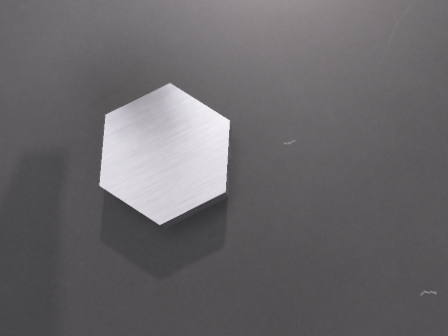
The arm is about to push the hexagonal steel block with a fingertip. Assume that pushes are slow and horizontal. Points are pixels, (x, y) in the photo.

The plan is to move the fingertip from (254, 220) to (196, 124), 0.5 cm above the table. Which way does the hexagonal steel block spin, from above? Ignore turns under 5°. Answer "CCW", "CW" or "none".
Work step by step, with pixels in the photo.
In the photo, it goes mostly up.
The center of mass is at (168, 156).
The push's line passes right of the center of mass.
Pushing up, right of the center of mass, turns it counterclockwise.
Answer: CCW
